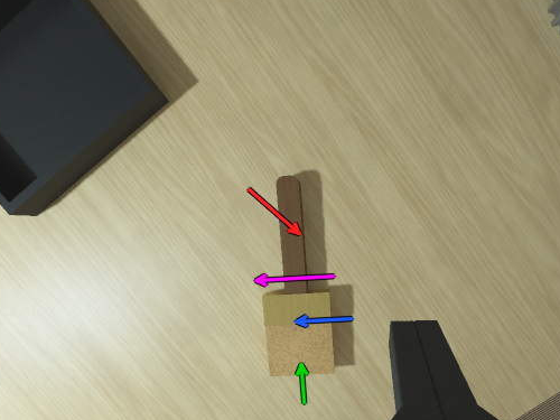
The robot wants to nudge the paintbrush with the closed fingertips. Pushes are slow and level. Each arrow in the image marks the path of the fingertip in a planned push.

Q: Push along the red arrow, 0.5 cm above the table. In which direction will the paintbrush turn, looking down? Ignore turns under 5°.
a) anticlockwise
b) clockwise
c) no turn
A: b
